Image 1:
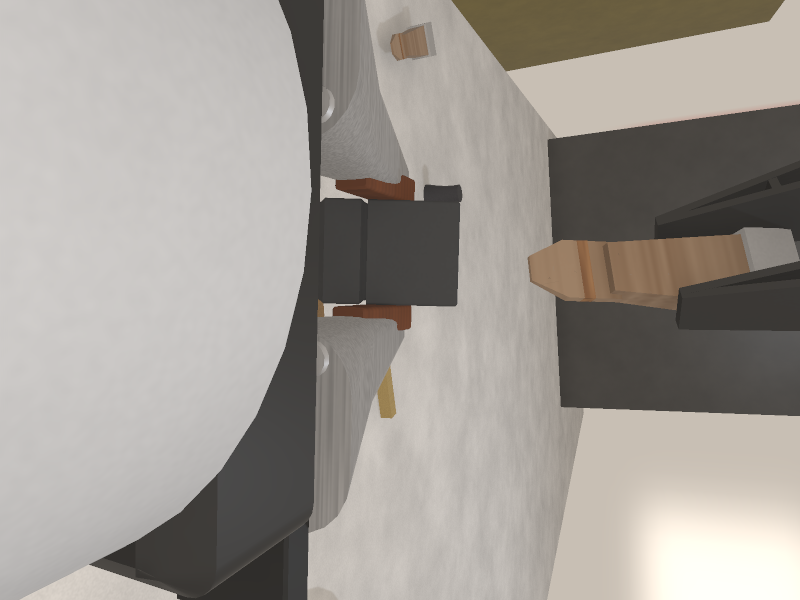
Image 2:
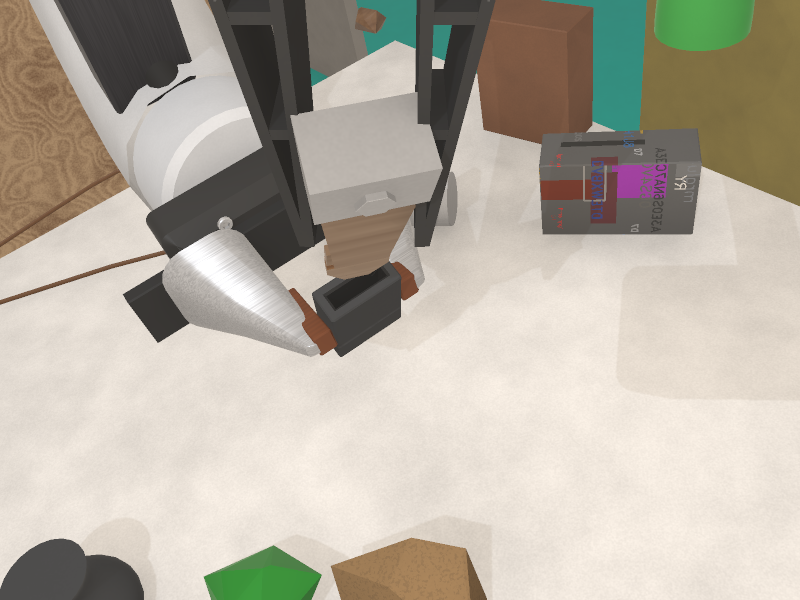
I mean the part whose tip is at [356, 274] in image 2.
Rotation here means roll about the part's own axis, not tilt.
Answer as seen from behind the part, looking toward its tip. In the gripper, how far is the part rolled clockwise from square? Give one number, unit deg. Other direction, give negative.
-14
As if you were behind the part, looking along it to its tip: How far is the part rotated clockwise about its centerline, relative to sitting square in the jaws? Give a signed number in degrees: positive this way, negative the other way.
-14
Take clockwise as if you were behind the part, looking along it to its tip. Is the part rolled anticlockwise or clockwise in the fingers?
Anticlockwise
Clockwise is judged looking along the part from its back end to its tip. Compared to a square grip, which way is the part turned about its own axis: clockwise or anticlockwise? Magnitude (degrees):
Anticlockwise, 14°
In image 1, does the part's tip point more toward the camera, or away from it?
Toward
